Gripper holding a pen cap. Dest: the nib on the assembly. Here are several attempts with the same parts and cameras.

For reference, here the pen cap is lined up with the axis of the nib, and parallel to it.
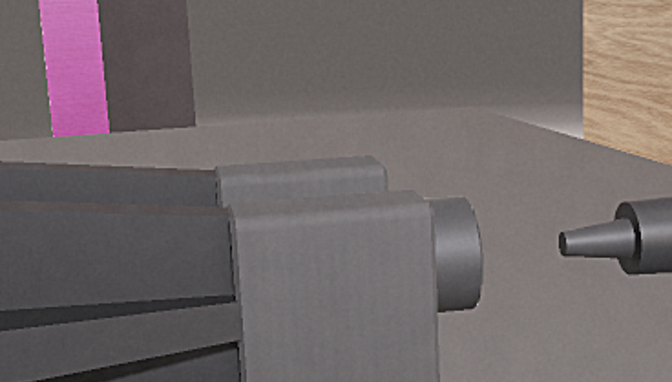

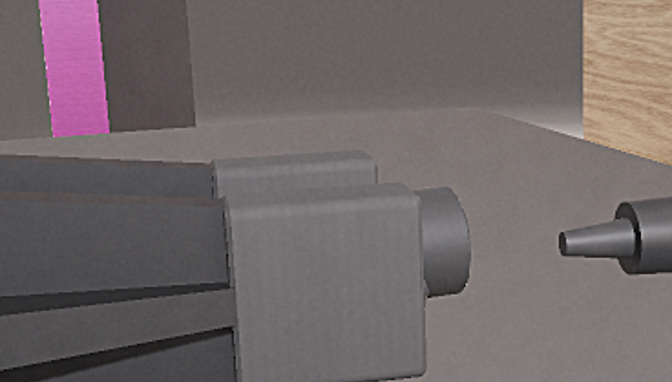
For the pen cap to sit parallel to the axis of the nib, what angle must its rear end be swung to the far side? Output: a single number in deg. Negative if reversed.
6

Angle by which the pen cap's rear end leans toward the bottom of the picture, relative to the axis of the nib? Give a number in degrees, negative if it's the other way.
2

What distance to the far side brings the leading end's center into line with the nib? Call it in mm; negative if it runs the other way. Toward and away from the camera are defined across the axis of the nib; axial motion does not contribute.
-6

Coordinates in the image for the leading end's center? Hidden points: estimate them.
(452, 239)

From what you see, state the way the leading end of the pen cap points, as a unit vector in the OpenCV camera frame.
[0.93, -0.11, 0.34]

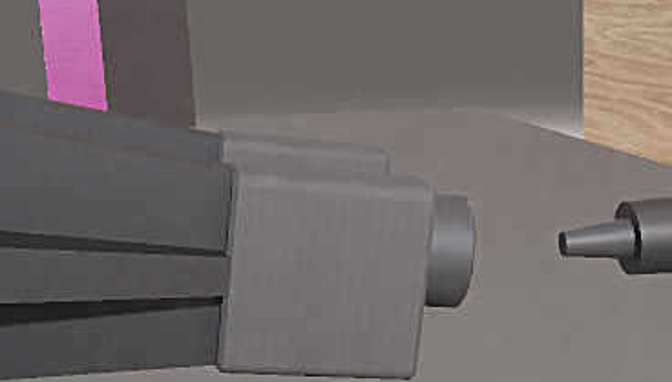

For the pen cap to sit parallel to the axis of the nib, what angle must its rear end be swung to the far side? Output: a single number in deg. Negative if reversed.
2

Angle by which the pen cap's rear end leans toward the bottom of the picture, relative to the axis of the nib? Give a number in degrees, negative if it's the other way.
-9

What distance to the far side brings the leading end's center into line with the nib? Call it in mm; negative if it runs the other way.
0

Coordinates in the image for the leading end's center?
(459, 251)

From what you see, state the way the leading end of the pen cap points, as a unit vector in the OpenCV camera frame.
[0.96, 0.07, 0.26]

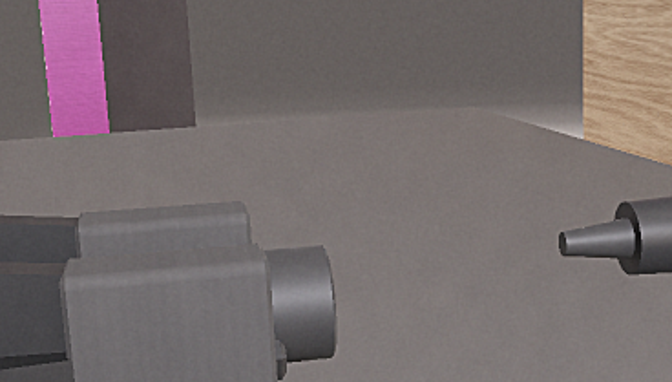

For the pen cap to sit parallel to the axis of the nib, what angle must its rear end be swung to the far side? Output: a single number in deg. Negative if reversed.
0

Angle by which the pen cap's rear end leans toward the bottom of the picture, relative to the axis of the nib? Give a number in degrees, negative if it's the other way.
0

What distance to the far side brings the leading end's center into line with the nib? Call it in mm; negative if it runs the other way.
-4

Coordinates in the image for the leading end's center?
(328, 301)

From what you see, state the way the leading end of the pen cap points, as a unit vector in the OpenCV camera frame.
[0.97, -0.08, 0.23]

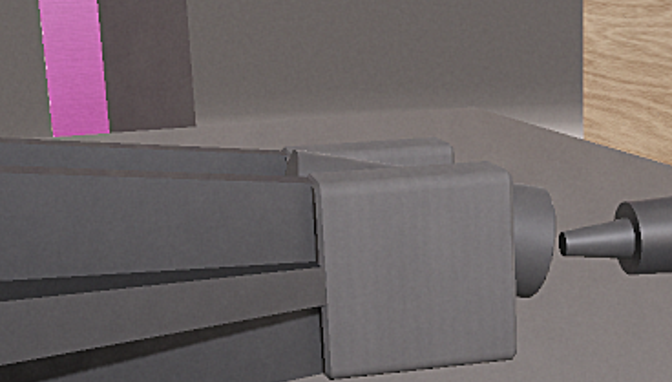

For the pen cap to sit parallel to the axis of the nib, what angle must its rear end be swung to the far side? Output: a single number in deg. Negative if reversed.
3

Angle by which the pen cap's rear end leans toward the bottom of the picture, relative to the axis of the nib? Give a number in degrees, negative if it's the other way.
-12

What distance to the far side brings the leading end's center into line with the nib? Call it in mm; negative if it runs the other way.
0

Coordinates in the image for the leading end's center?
(535, 242)

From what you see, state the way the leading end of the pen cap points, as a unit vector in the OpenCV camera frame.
[0.95, 0.13, 0.28]

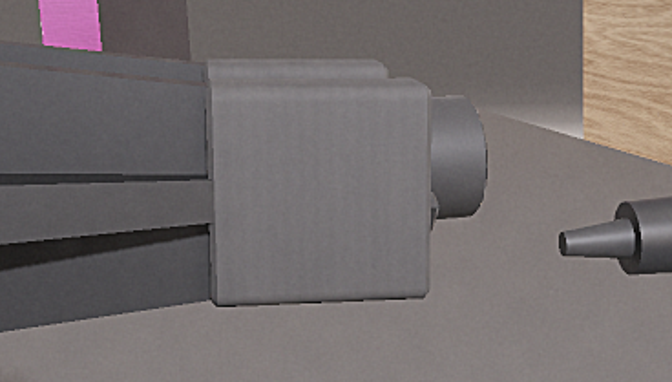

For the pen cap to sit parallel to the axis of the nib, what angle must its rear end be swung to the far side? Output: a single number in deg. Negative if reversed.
7

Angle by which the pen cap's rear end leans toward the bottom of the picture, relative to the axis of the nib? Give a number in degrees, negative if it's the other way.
0

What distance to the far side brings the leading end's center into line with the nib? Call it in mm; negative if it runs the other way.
8

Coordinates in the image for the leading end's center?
(465, 156)

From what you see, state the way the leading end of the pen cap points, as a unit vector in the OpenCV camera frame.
[0.94, -0.08, 0.34]

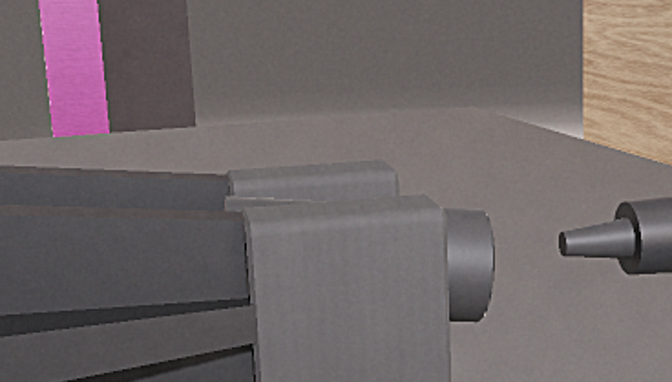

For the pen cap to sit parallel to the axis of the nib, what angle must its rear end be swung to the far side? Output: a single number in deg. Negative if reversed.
0

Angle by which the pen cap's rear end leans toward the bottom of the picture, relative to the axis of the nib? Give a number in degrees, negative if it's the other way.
-7

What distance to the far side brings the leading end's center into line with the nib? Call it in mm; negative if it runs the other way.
0

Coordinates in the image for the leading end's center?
(480, 265)

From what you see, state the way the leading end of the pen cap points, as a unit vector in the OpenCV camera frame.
[0.97, 0.04, 0.22]

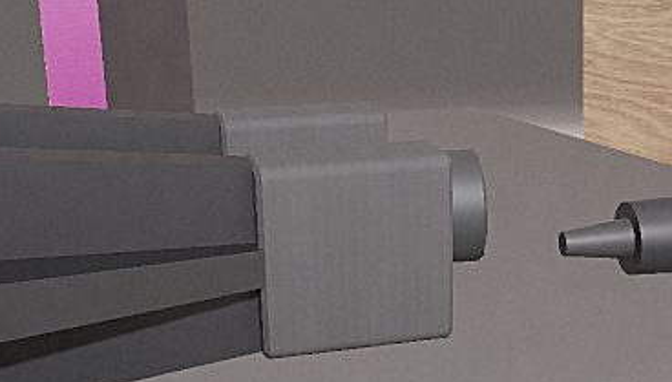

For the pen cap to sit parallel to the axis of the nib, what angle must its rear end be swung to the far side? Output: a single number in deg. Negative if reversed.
-5

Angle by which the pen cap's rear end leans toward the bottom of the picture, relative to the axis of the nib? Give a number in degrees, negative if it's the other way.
-1

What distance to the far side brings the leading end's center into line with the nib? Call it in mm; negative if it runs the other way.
0

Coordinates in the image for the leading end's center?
(476, 204)

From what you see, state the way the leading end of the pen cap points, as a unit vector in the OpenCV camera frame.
[0.99, -0.07, 0.15]
